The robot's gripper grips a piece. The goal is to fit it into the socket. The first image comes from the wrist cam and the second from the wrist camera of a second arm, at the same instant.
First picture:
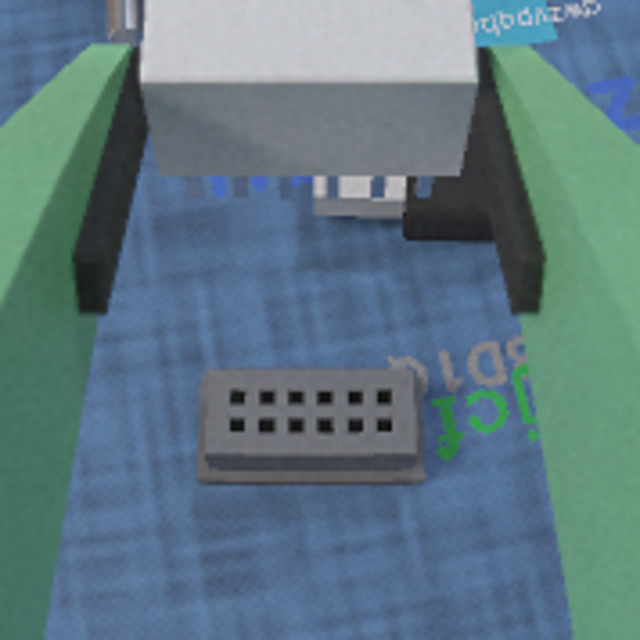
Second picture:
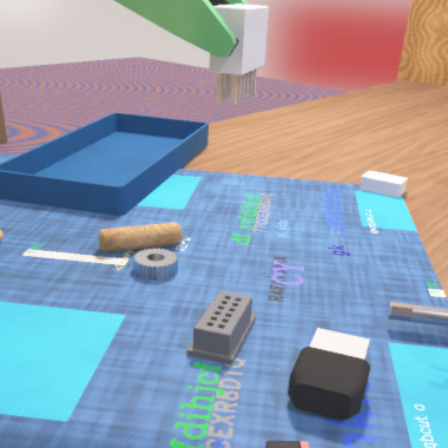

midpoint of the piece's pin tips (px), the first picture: (309, 172)
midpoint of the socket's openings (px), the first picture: (311, 411)
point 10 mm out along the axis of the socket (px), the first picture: (311, 393)
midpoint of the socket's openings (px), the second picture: (224, 311)
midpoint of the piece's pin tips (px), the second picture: (236, 97)
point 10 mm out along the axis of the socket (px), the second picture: (225, 291)
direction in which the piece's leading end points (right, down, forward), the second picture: [-0.06, 0.85, 0.52]
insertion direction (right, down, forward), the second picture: [-0.05, 0.85, 0.52]
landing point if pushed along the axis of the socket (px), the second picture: (225, 310)
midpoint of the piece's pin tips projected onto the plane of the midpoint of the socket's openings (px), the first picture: (309, 410)

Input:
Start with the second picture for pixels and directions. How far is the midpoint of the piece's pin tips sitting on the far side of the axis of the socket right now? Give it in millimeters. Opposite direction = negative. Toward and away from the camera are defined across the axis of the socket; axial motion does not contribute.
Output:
0.3
